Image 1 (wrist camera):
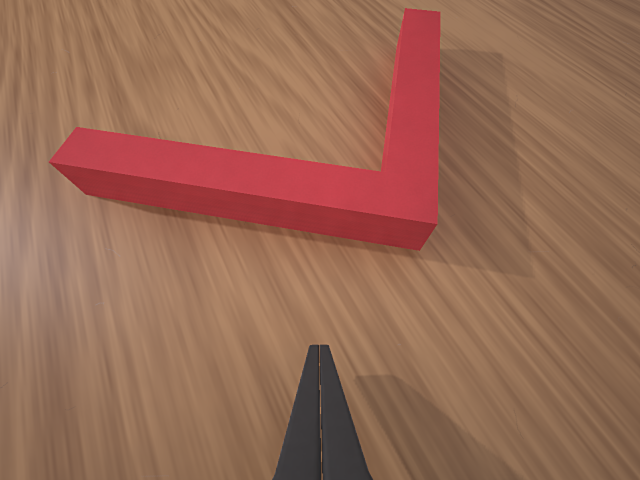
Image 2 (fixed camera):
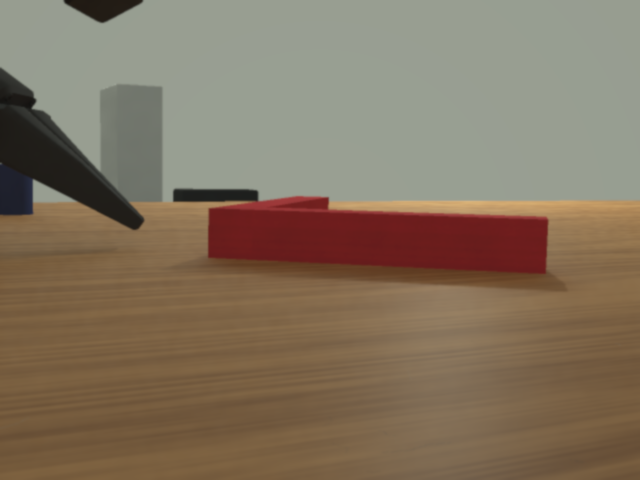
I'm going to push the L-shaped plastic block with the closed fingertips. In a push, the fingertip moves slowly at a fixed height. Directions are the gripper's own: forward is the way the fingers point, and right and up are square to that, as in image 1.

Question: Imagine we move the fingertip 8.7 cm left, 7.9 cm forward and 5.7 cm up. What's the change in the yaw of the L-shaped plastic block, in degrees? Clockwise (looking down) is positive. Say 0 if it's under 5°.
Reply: 11

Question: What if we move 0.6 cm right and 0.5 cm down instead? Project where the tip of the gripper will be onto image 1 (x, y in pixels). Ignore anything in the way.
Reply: (334, 359)
